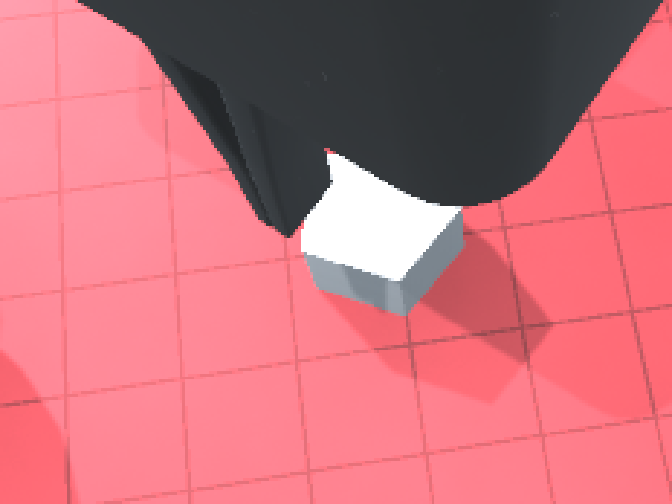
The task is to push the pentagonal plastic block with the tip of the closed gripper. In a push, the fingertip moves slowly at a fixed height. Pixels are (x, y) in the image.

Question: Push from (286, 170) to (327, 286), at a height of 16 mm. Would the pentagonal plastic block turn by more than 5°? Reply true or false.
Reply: true

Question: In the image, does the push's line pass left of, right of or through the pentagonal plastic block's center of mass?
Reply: Left of it

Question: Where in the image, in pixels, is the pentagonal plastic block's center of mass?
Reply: (380, 226)
